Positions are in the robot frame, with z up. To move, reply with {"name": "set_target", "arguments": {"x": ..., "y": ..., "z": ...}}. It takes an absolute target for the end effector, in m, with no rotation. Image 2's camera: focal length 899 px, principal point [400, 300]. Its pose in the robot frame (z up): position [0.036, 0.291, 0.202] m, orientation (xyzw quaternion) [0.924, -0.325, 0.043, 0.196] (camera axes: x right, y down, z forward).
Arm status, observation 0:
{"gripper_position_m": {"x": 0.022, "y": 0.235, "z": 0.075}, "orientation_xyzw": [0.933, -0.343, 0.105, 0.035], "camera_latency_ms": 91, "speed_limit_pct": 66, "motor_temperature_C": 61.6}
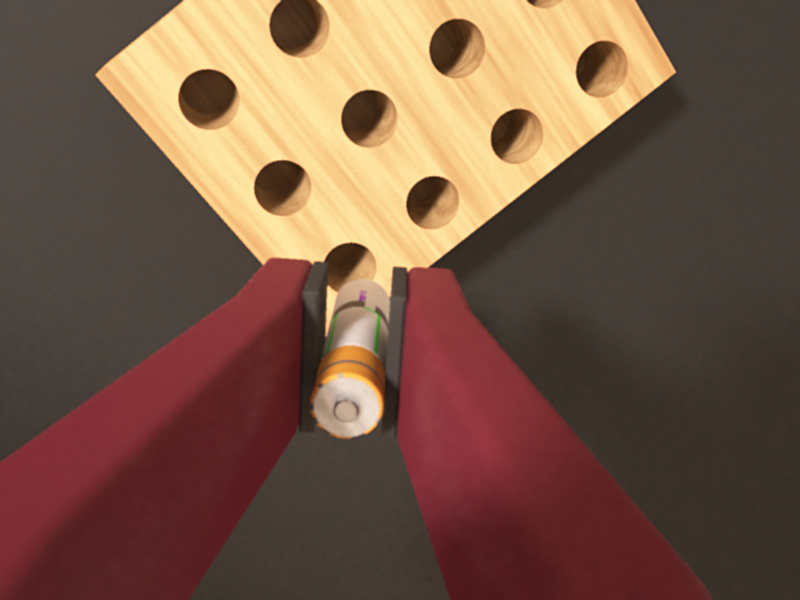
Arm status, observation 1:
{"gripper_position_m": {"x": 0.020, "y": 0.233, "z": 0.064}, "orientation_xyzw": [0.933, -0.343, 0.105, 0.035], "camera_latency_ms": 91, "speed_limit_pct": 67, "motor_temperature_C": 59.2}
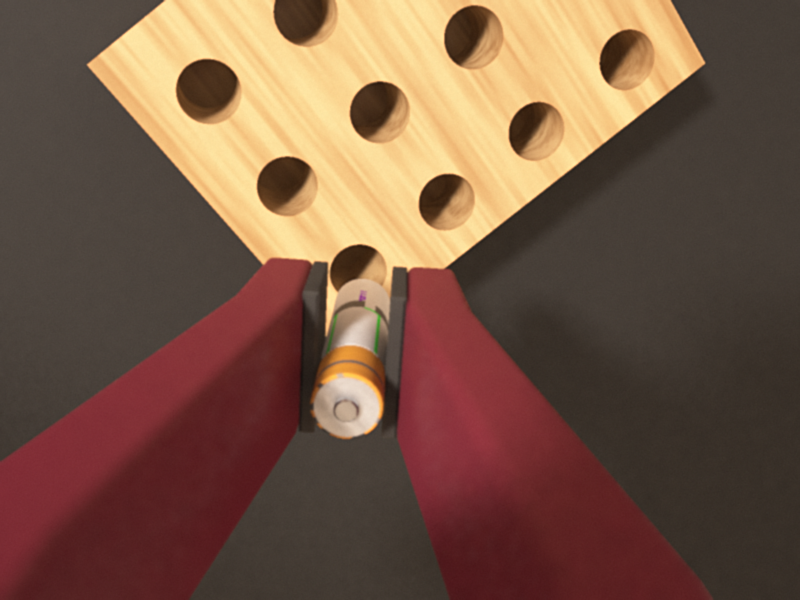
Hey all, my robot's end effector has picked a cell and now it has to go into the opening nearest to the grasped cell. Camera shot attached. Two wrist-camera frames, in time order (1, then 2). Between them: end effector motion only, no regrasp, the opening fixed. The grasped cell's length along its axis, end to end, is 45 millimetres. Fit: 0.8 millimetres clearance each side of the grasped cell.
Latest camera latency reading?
91 ms
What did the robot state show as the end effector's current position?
{"x": 0.020, "y": 0.233, "z": 0.064}
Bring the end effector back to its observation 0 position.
{"name": "set_target", "arguments": {"x": 0.022, "y": 0.235, "z": 0.075}}
